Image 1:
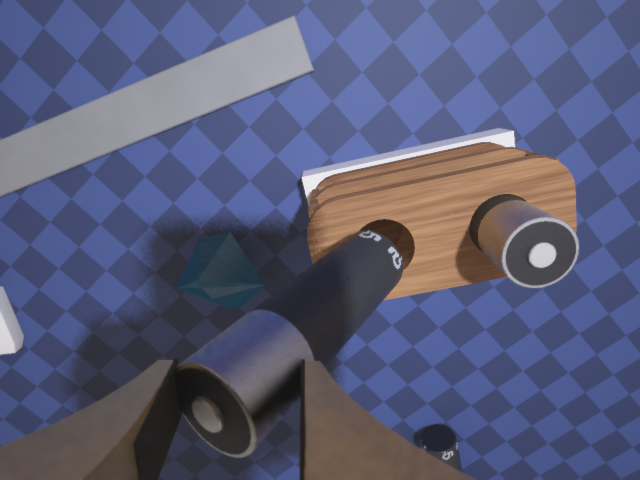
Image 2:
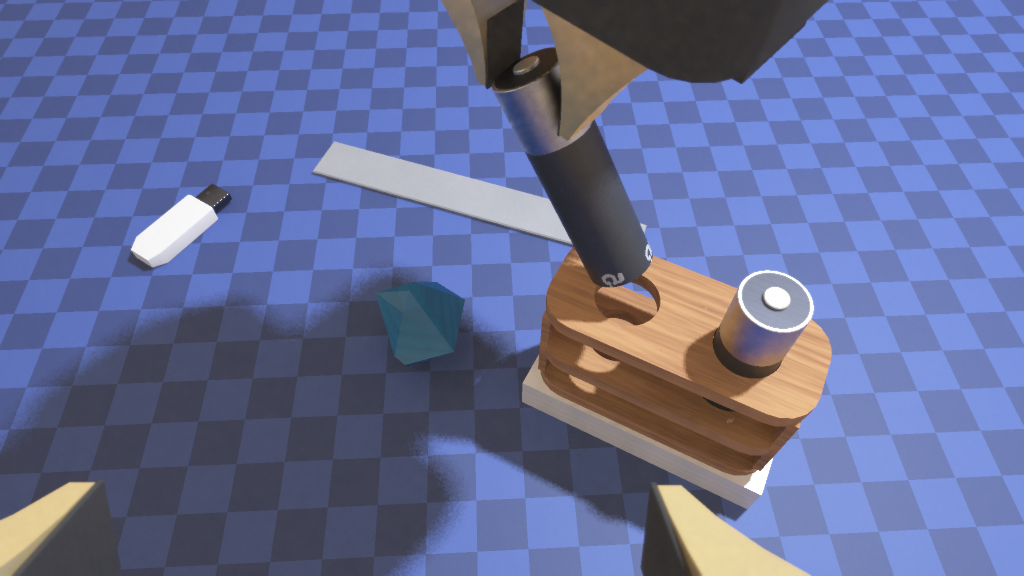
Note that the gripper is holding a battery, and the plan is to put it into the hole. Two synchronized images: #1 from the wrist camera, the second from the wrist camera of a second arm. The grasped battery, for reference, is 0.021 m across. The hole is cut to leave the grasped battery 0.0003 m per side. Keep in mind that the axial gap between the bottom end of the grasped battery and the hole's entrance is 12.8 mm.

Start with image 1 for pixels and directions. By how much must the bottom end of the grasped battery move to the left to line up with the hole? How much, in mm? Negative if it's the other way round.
-4.7
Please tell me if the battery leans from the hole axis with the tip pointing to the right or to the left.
Right
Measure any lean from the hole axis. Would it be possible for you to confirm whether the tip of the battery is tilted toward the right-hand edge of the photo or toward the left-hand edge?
It is tilted toward the right-hand edge.
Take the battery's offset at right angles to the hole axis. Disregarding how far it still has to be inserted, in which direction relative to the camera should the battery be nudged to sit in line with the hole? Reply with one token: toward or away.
away
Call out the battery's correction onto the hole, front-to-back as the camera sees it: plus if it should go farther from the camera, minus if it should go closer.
+2.3 mm
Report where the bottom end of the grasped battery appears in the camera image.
(371, 261)
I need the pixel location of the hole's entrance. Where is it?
(383, 249)
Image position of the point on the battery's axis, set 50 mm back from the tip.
(276, 350)
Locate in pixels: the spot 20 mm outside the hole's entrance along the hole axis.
(391, 272)
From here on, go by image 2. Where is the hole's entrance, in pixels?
(627, 297)
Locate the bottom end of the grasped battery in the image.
(621, 264)
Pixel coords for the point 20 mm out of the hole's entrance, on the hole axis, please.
(637, 260)
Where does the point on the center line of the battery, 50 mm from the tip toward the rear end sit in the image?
(558, 132)
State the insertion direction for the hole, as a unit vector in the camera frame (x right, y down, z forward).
[-0.01, 0.57, 0.82]
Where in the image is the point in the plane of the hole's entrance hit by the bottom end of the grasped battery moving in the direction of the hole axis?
(615, 288)
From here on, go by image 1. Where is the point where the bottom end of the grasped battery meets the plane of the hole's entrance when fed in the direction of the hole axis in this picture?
(368, 247)
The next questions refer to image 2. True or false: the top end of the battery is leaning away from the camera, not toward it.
True
